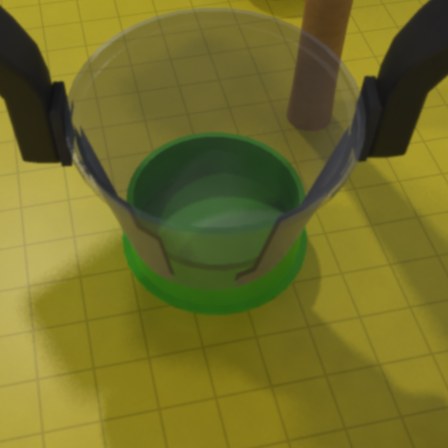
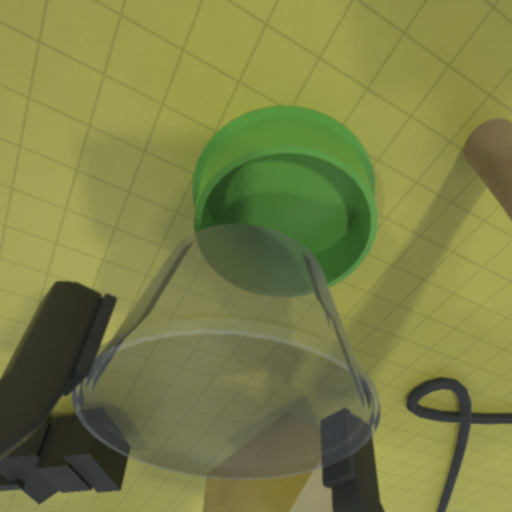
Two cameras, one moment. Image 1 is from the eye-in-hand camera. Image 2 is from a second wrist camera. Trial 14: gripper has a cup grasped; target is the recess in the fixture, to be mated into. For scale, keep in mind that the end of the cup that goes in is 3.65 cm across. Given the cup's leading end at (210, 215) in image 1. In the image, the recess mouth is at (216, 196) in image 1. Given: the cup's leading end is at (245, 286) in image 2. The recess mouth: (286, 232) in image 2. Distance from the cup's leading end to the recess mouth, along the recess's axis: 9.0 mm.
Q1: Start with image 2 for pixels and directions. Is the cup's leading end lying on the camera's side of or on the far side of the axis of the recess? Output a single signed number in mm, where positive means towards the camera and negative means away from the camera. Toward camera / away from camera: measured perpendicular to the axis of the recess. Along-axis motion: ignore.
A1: -9
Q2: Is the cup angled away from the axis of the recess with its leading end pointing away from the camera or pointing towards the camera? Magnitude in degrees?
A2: 3° towards
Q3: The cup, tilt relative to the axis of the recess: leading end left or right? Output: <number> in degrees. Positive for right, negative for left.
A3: 3
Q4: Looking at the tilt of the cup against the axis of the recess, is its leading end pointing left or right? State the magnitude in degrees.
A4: 3° right
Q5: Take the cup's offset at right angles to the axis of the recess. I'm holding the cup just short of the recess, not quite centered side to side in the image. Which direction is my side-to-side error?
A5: Leftward.
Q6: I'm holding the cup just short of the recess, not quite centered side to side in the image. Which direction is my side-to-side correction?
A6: Rightward.
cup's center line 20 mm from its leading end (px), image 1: (212, 156)
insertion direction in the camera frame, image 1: [0.01, 0.62, 0.78]
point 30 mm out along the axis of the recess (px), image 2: (292, 329)
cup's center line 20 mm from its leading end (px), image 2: (237, 359)
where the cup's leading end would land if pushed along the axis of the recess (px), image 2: (246, 261)
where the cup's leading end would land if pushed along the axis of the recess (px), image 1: (210, 240)
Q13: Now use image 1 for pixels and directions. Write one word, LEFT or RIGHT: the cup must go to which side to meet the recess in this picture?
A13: RIGHT
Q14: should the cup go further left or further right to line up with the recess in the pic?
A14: further right
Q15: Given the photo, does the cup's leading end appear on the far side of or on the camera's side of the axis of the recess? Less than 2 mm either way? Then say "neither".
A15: camera's side
